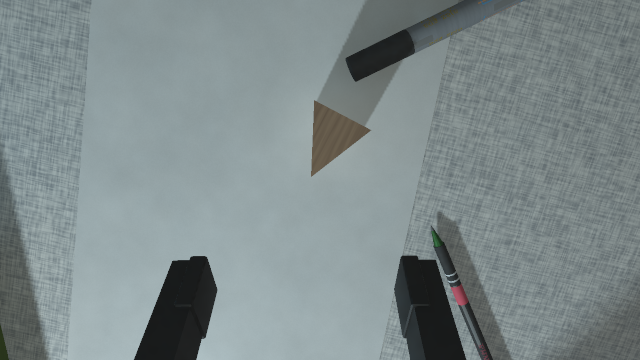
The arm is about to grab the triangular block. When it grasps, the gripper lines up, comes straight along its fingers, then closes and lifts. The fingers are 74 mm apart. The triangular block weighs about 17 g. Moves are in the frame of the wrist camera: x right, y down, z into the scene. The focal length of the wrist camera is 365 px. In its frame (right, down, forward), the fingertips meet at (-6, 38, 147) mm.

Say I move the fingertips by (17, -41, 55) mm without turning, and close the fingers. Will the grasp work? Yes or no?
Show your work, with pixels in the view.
Open fingertips: (272, 173) and (406, 172)
Their height above the table: 49 mm
Way in: clear.
Between the pads: nothing. They close 7 mm short of it.
Answer: No

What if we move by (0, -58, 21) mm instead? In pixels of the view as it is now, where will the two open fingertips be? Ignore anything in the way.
(226, 135) and (387, 135)

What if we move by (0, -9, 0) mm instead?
(213, 250) and (396, 250)
